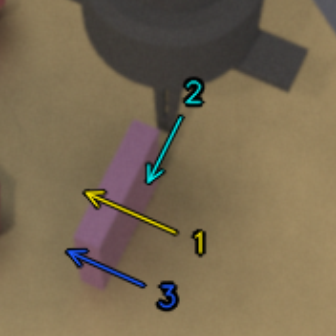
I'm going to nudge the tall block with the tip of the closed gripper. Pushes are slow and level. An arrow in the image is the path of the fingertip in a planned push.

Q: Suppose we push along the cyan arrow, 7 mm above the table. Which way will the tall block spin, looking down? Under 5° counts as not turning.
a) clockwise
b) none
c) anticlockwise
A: b
